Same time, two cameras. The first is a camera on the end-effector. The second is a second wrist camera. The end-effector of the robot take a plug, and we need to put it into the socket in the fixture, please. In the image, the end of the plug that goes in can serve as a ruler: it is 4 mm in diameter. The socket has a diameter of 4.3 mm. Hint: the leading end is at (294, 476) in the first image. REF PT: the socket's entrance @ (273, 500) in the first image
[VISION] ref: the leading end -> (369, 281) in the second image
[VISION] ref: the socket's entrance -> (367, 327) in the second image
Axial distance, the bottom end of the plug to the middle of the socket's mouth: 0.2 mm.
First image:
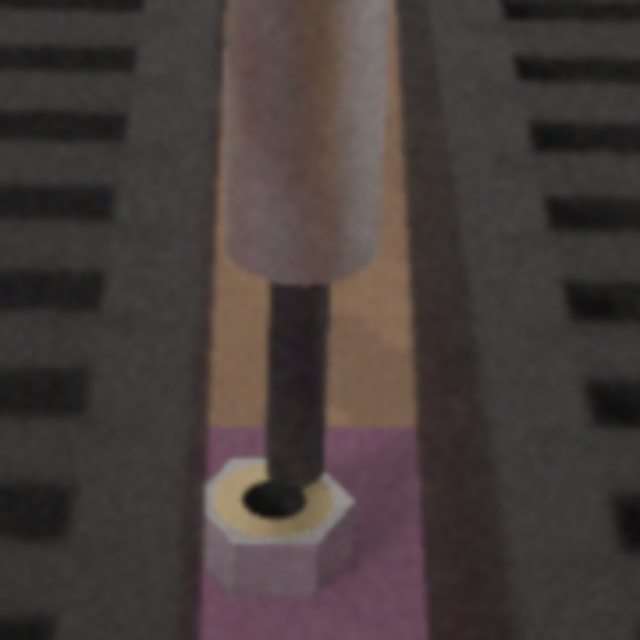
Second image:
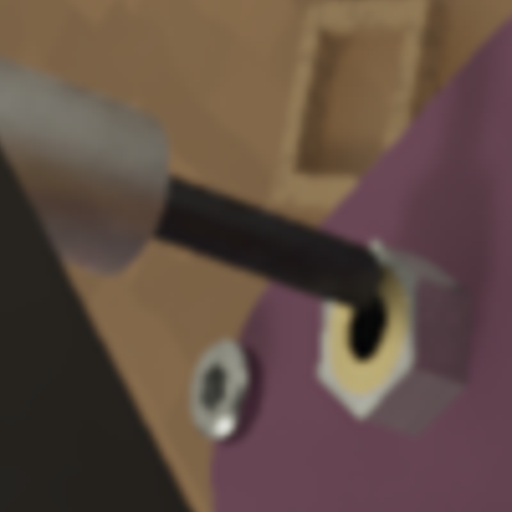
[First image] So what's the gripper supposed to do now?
Shift the plug 1.3 mm to the left and 2.4 mm nearer to the camera. Then push it straight in.
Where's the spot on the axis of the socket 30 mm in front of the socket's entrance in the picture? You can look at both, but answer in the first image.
(284, 95)
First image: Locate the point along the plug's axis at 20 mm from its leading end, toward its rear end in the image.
(302, 215)
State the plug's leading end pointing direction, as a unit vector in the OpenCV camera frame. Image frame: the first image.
[-0.02, 0.91, 0.42]
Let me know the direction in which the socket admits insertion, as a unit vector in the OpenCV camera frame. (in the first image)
[-0.02, 0.91, 0.42]
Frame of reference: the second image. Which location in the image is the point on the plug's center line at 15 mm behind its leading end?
(166, 207)
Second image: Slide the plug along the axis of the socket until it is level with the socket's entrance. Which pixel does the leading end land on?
(371, 282)
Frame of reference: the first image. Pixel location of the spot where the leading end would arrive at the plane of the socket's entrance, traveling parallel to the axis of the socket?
(294, 478)
